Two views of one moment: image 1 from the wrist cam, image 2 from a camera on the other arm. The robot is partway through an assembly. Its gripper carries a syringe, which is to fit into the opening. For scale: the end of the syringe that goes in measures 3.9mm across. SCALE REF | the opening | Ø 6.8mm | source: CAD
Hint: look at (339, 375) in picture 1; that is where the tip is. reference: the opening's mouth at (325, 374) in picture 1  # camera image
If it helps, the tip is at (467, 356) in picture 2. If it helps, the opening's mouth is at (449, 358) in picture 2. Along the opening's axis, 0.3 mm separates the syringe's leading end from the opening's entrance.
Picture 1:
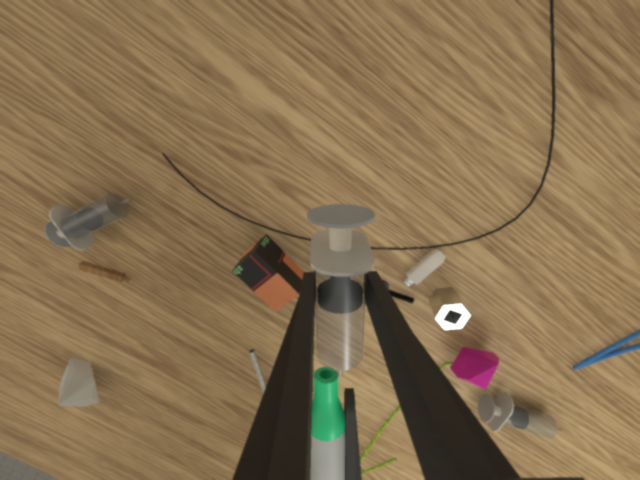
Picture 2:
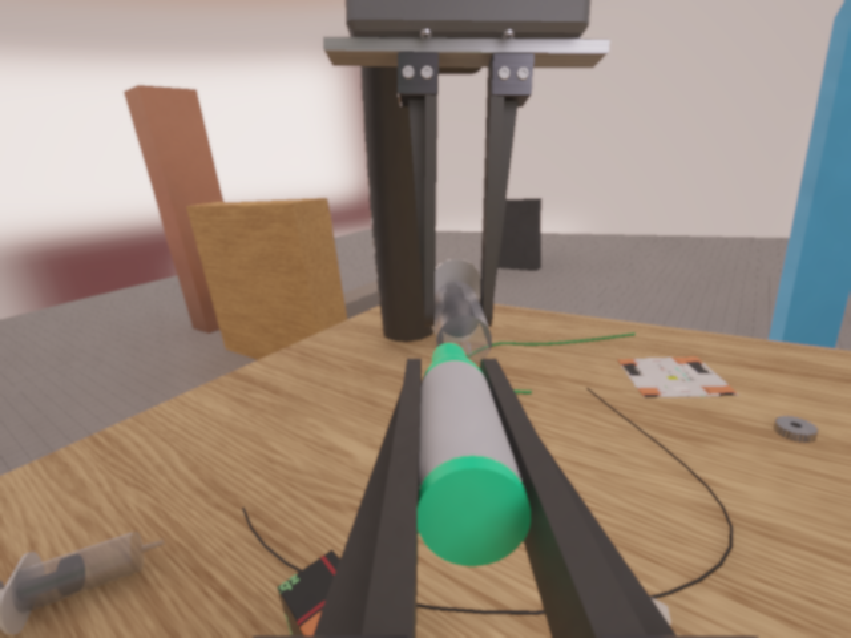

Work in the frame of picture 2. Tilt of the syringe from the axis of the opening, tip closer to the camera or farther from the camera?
Farther

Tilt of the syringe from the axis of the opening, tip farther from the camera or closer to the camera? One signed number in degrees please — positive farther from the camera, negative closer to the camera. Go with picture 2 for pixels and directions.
+6

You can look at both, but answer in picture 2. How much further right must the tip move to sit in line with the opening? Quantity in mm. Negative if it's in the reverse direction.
-7.0

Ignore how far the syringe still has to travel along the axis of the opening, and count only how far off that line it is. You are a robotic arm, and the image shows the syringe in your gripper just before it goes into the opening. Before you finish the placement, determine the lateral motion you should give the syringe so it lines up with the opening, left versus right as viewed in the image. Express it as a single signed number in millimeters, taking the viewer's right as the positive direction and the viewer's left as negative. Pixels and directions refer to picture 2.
-7.0 mm
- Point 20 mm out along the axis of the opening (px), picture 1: (325, 340)
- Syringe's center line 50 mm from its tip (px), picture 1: (340, 289)
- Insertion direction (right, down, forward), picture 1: [0.02, 0.96, 0.28]
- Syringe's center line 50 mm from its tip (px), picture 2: (458, 313)
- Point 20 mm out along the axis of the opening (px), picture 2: (446, 343)
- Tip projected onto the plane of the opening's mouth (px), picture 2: (467, 356)
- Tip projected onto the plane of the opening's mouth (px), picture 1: (339, 375)

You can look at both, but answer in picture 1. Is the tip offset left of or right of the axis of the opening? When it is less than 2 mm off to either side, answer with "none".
Right
